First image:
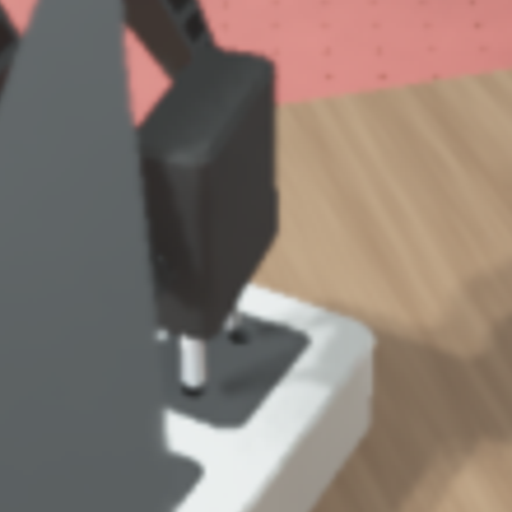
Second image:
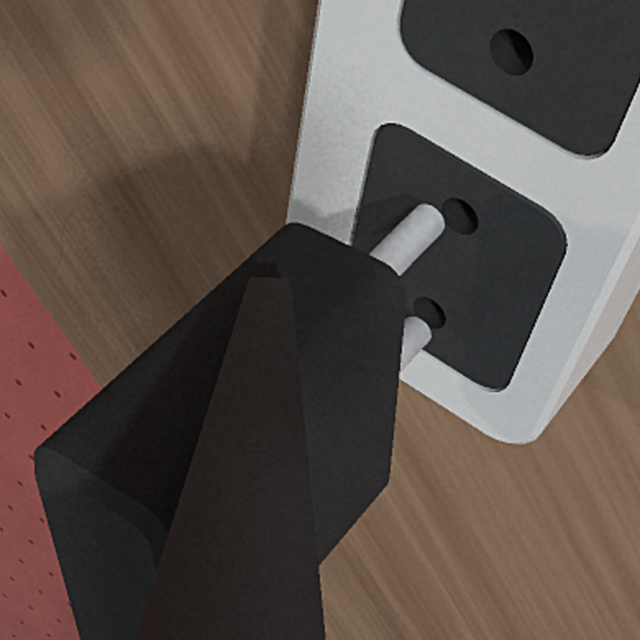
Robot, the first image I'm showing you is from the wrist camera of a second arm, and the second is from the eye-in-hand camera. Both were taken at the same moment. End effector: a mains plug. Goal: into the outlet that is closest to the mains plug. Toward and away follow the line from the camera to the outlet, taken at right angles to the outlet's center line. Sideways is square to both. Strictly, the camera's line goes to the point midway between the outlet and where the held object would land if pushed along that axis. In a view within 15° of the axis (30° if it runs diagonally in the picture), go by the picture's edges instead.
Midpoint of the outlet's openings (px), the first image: [218, 362]
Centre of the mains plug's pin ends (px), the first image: [212, 350]
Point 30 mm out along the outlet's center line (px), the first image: [215, 245]
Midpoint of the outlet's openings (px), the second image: [443, 267]
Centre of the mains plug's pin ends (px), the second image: [425, 275]
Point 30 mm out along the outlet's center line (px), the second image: [312, 407]
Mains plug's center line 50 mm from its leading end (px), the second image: [177, 535]
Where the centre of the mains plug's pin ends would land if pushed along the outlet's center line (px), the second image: [445, 253]
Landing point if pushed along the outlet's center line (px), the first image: [213, 369]
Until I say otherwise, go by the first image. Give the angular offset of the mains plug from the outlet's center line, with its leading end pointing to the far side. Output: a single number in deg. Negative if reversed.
1
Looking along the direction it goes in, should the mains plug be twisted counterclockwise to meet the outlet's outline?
No.
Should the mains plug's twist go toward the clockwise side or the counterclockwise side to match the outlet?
clockwise
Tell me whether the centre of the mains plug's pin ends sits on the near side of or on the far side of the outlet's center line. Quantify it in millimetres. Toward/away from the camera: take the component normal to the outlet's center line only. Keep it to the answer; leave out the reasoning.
Near side, 2.3 mm
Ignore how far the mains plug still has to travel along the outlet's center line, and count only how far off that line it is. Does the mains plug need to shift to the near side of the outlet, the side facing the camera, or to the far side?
far
